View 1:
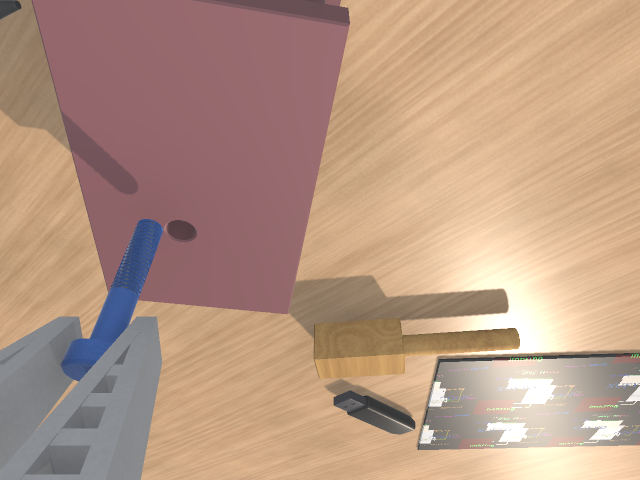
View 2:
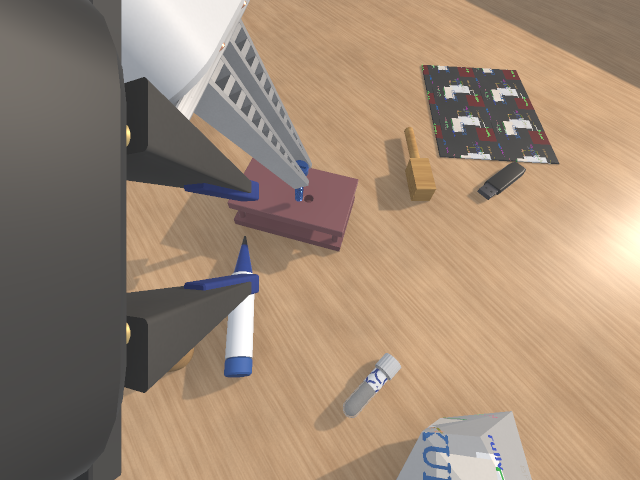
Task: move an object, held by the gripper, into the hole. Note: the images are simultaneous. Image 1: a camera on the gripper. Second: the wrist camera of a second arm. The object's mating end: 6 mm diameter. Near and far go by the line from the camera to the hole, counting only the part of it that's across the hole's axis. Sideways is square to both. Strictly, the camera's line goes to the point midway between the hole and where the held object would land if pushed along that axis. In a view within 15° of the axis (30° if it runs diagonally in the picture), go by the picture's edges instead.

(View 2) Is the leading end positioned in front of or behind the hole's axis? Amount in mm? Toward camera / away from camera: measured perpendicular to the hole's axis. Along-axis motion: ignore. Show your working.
View 2: leading end at (298, 198), hole at (308, 198)
View 1: leading end at (150, 226), hole at (180, 231)
Let g be the gap along the axis, d the offset away from view 2's camera, and s the offset to the right in view 2
s ≈ -7.1 mm
In view 2 it looks 0.1 mm out along the axis: 0.62 g + 0.79 d + 0.02 s = 0.1
In view 1 it looks 0.7 mm out along the axis: 0.75 g - 0.34 d + 0.57 s = 0.7
Solving: g = 4.8 mm, d = -3.4 mm
So: in front, 3.4 mm

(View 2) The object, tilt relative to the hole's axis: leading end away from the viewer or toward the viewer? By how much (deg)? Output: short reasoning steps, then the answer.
If it were straight, the object would be seen about 38° from end-on
It's seen about 33° from end-on
Its rear end leans 38 - 33 = 5° toward the viewer, so its leading end points away from the viewer
So: away, 5 deg

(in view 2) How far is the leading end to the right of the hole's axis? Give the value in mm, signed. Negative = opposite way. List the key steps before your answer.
Leading end at (298, 198), hole at (308, 198)
Gap along the axis ≈ 4.7 mm
Pushed straight in, it lands at (299, 202)
Its miss has a component of 9.6 px to the left
Scale that way ≈ 1.35 px/mm
Offset = 9.6 / 1.35 = 7.1 mm
So: -7.1

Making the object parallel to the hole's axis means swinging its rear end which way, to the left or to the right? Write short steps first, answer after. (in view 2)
Leading end at (298, 198)
30 mm back along its center line: (299, 172)
If it were straight, that would be at (297, 169)
The difference has a component of 2.1 px to the right
At about 1.57 px/mm, that's 2.1 / 1.57 = 1.3 mm
Its rear end leans asin(1.3 / 30) = 2° that way, so its leading end points to the left
So: left
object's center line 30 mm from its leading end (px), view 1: (103, 347)
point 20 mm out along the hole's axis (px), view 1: (162, 298)
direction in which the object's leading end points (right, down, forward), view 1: [0.07, -0.77, 0.63]
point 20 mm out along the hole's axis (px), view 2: (308, 180)
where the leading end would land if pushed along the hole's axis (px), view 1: (155, 212)
